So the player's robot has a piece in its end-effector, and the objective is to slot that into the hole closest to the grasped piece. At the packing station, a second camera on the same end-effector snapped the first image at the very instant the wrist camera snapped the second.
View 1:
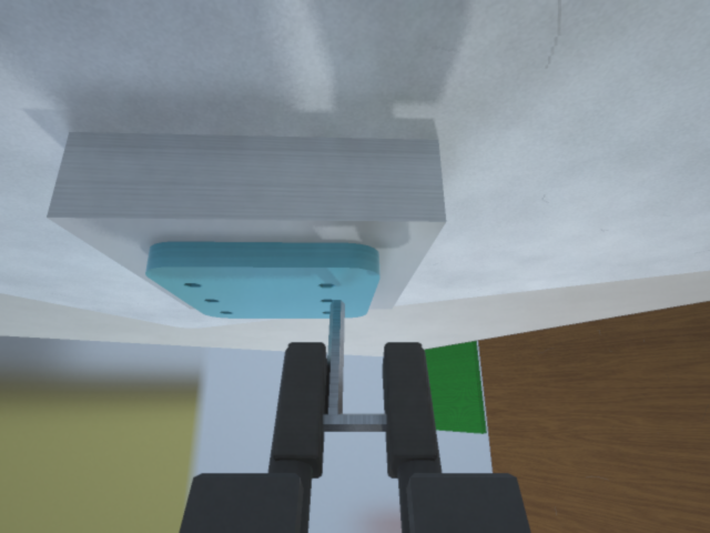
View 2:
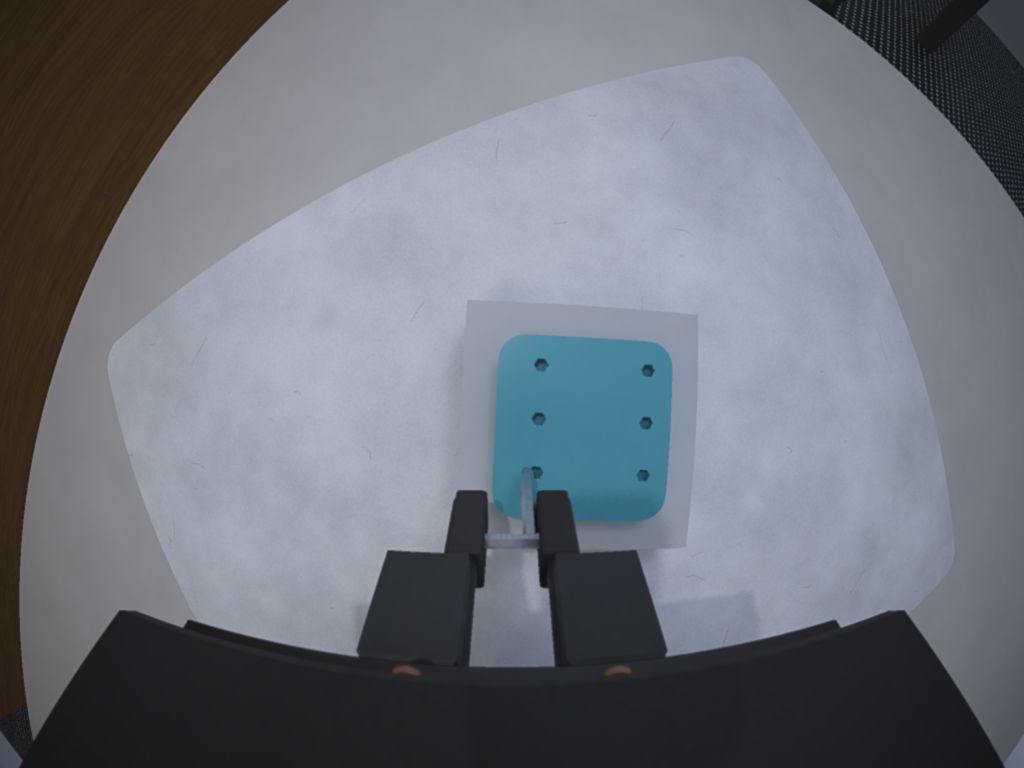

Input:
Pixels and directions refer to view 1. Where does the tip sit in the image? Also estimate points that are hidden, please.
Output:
[337, 303]
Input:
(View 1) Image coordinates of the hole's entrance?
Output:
[326, 285]
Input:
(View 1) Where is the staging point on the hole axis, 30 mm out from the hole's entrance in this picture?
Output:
[325, 397]
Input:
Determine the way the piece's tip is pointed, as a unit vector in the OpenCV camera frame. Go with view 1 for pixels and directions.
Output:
[0.00, -0.72, 0.69]
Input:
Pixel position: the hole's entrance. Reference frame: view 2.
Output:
[535, 472]
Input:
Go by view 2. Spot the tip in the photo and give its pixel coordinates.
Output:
[527, 471]
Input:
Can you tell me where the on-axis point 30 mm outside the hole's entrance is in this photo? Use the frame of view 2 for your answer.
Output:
[540, 489]
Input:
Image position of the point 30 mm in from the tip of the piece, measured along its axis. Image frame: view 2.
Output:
[530, 532]
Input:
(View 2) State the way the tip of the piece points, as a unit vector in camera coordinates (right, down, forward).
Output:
[0.00, -0.38, 0.93]
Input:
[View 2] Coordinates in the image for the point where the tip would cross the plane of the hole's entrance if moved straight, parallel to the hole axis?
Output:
[526, 469]
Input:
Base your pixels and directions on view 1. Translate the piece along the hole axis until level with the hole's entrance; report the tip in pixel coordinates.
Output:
[337, 286]
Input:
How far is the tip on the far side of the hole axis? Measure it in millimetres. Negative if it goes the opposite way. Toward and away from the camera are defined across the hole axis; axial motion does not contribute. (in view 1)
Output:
1.1
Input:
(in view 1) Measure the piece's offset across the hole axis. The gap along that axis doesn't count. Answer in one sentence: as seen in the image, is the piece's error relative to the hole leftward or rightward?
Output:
Its error is rightward.
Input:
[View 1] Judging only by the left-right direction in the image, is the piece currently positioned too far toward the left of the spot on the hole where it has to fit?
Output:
No
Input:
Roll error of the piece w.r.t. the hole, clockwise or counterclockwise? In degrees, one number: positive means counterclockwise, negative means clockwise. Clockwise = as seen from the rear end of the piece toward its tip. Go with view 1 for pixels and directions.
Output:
3
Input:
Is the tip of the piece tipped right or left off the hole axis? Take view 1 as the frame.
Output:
Right
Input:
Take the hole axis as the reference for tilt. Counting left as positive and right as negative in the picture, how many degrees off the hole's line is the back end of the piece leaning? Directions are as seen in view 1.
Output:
2°
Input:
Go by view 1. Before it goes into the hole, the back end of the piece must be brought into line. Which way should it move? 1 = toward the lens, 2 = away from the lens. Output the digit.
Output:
2
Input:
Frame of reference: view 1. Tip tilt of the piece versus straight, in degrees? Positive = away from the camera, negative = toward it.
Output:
+25°
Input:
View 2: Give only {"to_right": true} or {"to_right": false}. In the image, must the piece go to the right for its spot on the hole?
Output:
{"to_right": true}
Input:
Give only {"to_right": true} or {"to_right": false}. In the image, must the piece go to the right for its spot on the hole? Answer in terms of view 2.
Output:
{"to_right": true}
